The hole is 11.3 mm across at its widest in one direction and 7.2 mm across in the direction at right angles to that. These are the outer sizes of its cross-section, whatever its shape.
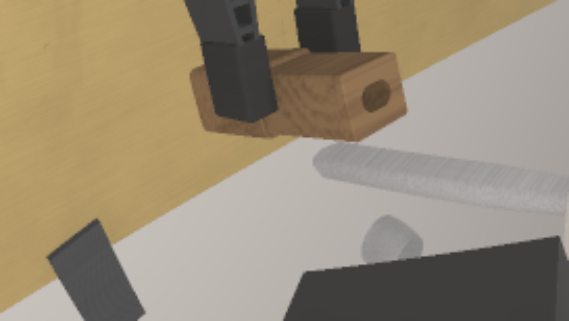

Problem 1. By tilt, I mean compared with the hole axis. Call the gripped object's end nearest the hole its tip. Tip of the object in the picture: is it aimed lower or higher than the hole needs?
higher
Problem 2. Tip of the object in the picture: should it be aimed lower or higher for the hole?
lower
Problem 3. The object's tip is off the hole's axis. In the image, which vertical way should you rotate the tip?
Down
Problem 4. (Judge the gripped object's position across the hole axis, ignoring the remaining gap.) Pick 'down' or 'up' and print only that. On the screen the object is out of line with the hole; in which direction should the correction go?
up
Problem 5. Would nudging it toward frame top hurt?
No
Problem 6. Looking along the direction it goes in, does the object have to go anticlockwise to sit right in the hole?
No
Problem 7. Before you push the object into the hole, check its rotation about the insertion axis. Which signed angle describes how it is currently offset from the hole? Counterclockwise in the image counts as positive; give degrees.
+11°
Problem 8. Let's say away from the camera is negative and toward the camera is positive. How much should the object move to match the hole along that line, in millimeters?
-29 mm
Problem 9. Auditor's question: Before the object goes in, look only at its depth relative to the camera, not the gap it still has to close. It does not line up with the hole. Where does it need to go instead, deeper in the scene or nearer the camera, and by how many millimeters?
Deeper in the scene, 29 mm
